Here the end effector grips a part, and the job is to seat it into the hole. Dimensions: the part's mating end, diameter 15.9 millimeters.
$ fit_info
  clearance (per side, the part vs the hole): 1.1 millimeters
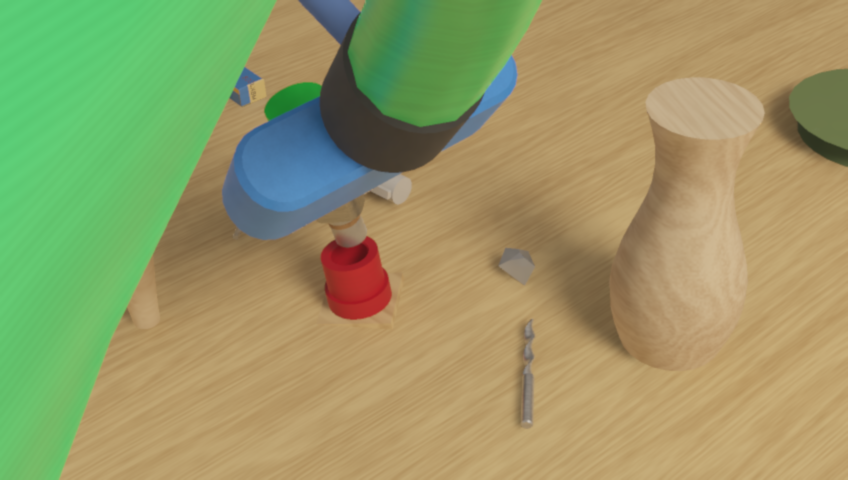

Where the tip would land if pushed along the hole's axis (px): [354, 249]
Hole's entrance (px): [349, 252]
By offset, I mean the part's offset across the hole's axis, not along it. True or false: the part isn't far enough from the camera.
False
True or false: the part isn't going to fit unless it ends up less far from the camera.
True
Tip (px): [351, 236]
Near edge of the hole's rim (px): [351, 263]
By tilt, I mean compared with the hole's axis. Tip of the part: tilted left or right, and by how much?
Right by 7°
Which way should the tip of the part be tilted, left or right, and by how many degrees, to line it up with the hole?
Left, 7 degrees
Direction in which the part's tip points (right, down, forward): [0.26, 0.71, 0.66]
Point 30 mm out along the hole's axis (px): [337, 203]
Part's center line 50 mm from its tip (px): [318, 157]
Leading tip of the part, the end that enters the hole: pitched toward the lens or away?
Away
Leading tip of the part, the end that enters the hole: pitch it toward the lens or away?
Toward the lens
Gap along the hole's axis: 8.1 mm
